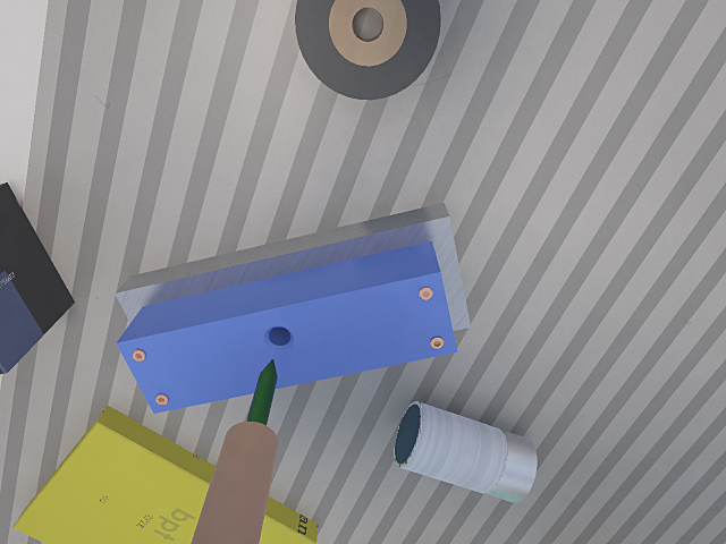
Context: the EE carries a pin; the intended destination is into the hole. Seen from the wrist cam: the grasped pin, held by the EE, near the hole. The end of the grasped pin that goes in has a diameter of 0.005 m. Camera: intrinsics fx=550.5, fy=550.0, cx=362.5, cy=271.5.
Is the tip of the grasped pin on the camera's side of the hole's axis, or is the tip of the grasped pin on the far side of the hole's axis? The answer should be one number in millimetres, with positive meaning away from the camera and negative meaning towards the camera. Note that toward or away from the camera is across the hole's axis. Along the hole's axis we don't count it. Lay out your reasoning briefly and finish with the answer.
Tip at [272, 360], hole at [279, 338]
Gap along the axis ≈ 13.9 mm
Pushed straight in, it lands at [279, 333]
Its miss has a component of 4.5 px towards the camera
Scale that way ≈ 2.74 px/mm
Offset = 4.5 / 2.74 = 1.6 mm
Answer: -1.6
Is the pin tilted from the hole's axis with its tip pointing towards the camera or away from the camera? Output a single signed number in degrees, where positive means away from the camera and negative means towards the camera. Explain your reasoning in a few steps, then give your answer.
If it were straight, the pin would be seen about 37° from end-on
It's seen about 37° from end-on
Its back end leans 37 - 37 = 0°
Answer: 0
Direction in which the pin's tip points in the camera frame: [0.01, -0.45, 0.89]
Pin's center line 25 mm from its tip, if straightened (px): [257, 421]
